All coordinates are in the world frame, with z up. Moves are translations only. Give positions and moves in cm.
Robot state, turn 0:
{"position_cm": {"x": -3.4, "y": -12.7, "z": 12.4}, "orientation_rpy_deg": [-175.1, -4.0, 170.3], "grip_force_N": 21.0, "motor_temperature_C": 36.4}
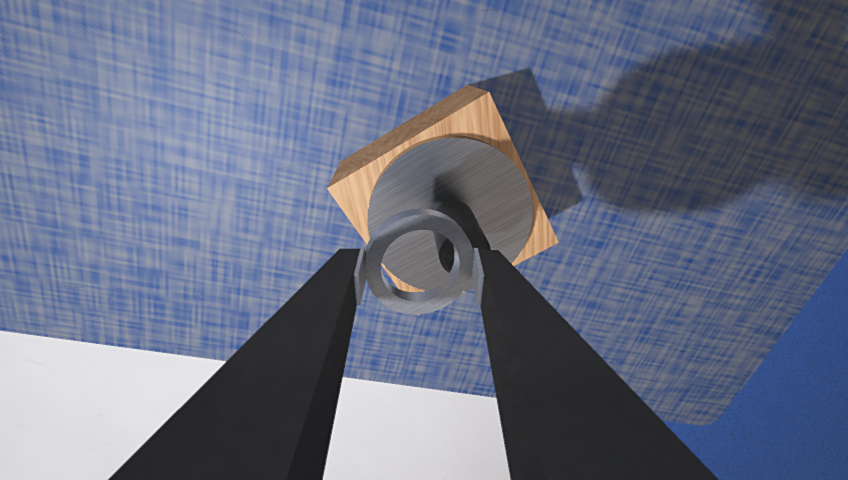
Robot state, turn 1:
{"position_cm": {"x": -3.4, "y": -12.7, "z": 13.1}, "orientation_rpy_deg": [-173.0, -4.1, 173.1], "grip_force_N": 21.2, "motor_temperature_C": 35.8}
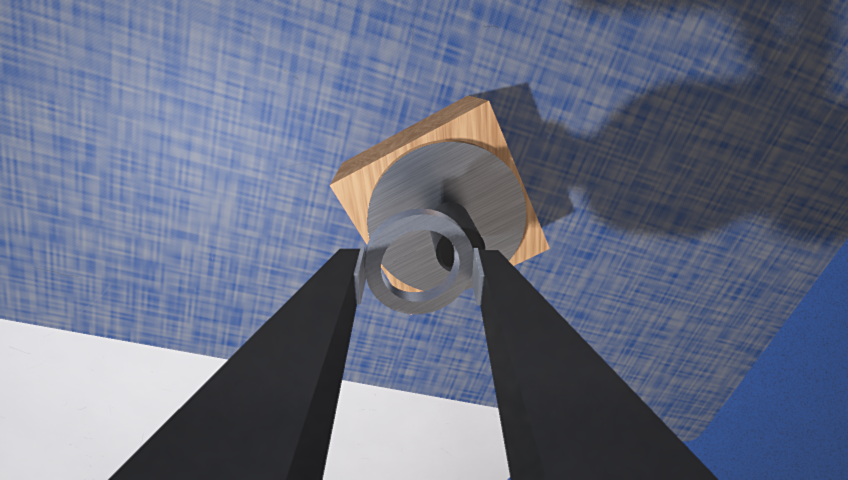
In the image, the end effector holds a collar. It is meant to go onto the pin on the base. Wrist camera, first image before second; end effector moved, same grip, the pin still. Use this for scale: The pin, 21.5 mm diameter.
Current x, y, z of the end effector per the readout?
{"x": -3.4, "y": -12.7, "z": 13.1}

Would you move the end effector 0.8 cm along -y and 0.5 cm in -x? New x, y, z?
{"x": -3.9, "y": -13.5, "z": 13.1}

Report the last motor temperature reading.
35.8 C

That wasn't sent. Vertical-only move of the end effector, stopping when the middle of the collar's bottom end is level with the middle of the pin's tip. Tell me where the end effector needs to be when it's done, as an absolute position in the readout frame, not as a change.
{"x": -3.4, "y": -12.7, "z": 10.5}
